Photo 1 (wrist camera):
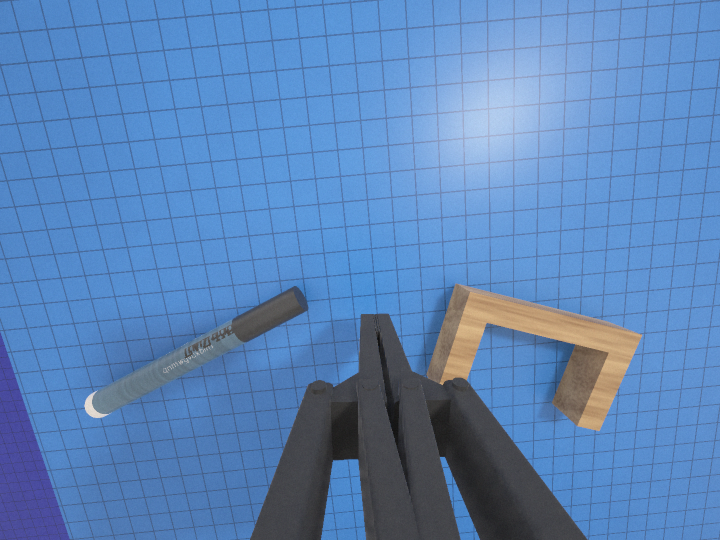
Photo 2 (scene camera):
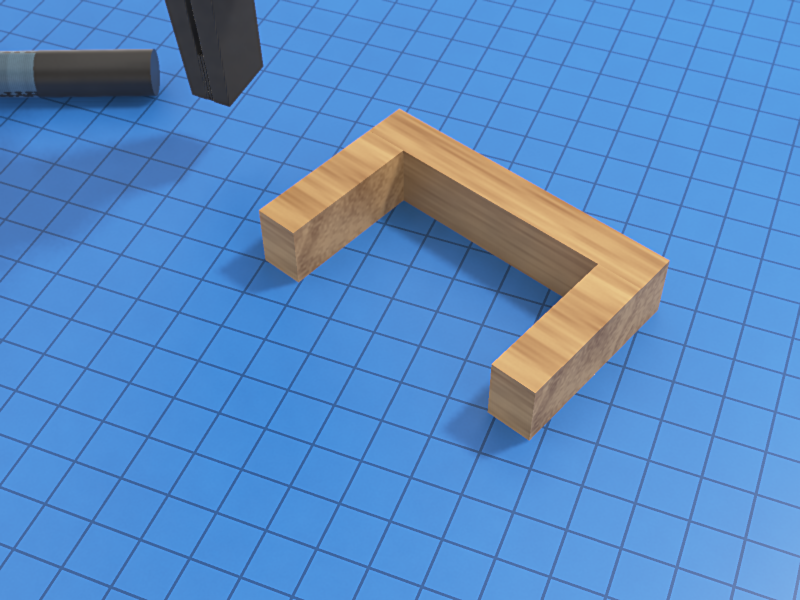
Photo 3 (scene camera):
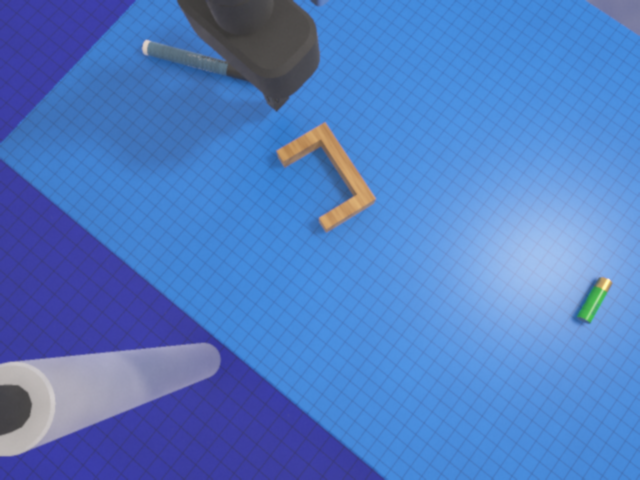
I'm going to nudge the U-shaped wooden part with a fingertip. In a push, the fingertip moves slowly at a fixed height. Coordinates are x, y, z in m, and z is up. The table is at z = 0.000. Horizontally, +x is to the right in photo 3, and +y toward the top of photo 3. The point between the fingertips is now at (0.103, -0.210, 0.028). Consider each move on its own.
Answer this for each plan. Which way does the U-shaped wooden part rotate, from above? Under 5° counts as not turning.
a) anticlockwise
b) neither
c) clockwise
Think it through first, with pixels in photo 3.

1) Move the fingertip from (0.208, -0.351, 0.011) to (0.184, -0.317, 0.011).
Center of mass: (332, 173)
Path: (376, 231) to (353, 200)
The line of the push goes through the center of mass.
That leaves almost no lever to turn it.
Answer: b

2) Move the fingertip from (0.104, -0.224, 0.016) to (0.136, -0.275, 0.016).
Center of mass: (332, 173)
Path: (280, 117) to (308, 162)
Looking along the push, its line passes 0.016 m right of the center of mass.
Pushing on the right turns it counterclockwise.
Answer: a
